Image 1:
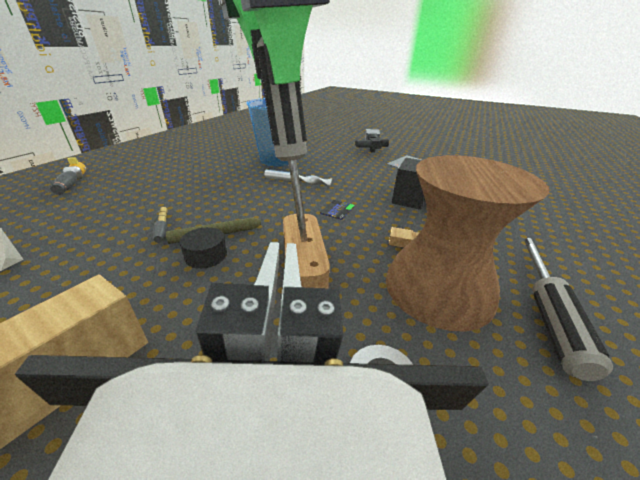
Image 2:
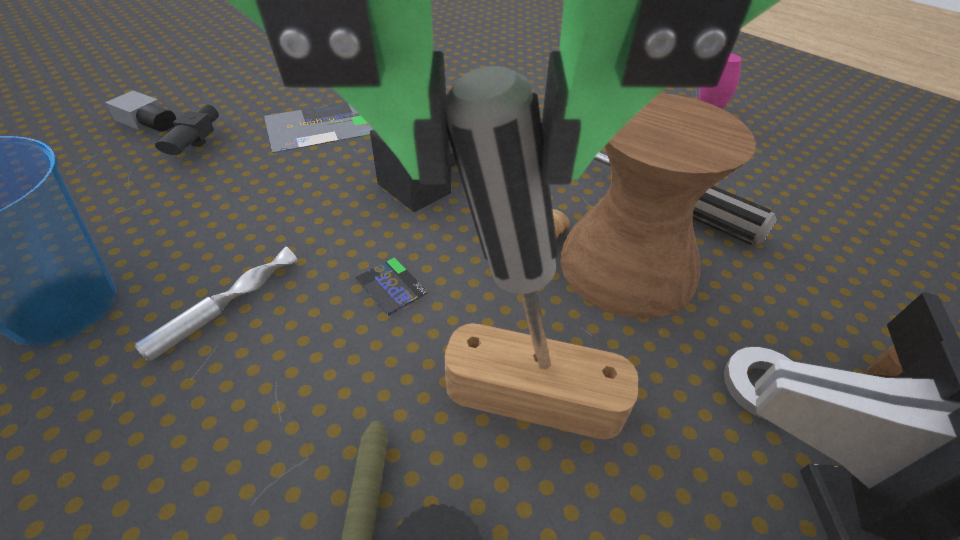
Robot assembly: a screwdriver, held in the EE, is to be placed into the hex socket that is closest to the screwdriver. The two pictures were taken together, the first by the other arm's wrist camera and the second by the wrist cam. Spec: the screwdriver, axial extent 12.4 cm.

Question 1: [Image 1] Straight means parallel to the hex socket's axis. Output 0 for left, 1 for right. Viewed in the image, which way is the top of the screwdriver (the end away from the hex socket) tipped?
0
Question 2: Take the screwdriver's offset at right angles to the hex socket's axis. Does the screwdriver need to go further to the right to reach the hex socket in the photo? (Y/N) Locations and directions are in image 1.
Y
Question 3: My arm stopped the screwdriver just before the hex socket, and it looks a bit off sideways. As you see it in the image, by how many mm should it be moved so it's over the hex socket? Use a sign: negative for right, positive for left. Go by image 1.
-3.3 mm
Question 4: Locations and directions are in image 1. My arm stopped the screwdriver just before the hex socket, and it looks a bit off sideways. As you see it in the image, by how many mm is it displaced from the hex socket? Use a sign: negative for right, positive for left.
+3.3 mm
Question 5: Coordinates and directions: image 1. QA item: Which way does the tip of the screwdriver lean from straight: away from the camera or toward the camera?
The tip leans 11° toward the camera.
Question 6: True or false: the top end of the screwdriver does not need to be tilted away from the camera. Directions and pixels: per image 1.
True
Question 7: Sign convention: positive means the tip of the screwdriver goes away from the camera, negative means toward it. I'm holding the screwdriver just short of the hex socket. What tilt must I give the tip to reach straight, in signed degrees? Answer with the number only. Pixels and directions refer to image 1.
11
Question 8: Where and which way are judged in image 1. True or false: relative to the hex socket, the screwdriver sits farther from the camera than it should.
False
